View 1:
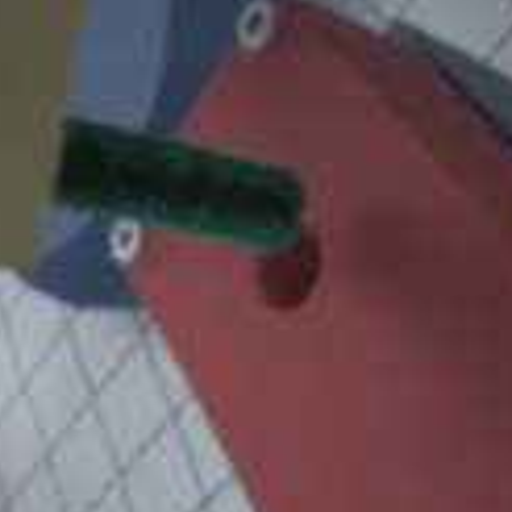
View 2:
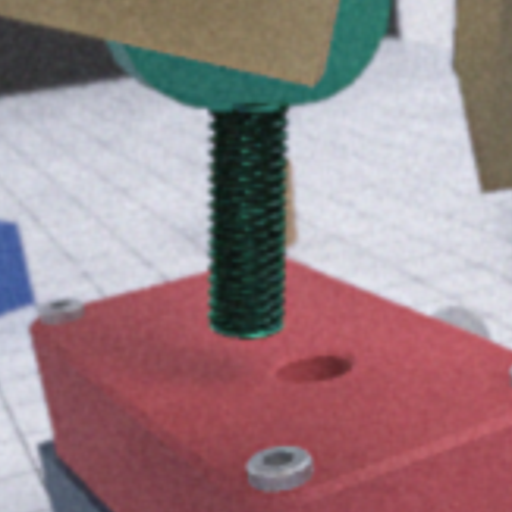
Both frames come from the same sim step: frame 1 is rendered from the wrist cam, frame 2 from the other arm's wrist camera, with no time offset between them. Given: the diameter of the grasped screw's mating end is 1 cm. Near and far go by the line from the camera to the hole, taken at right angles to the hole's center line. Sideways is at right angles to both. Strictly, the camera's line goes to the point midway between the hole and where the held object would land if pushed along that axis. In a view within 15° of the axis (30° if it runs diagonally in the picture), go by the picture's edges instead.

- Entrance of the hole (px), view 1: (286, 265)
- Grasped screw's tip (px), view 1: (281, 209)
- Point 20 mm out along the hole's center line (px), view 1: (145, 226)
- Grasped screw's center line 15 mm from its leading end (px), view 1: (157, 181)
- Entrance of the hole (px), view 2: (313, 365)
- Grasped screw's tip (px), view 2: (246, 326)
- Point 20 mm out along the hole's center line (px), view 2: (293, 218)
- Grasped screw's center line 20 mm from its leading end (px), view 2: (248, 172)
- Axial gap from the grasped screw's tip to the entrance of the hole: 7.2 mm
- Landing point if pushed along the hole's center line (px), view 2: (254, 378)
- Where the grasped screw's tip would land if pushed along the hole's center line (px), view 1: (329, 225)
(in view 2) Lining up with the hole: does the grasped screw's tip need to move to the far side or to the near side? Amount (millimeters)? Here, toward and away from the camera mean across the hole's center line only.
Far side, 1.4 mm
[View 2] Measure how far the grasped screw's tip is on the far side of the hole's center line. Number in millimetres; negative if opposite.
-1.4
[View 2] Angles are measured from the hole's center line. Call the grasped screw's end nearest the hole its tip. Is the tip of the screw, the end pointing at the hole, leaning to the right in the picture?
No
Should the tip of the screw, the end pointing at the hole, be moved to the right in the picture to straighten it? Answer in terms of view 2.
Yes
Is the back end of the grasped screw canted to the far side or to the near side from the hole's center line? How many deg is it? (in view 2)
Near side, 2 deg
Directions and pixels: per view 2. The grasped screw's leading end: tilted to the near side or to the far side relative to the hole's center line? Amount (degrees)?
Far side, 2 deg
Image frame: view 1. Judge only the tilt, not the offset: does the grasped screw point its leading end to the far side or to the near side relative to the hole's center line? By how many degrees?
Near side, 8 deg
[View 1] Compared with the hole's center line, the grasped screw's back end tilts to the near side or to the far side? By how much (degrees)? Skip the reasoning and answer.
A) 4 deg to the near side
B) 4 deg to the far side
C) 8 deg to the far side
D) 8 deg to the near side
C
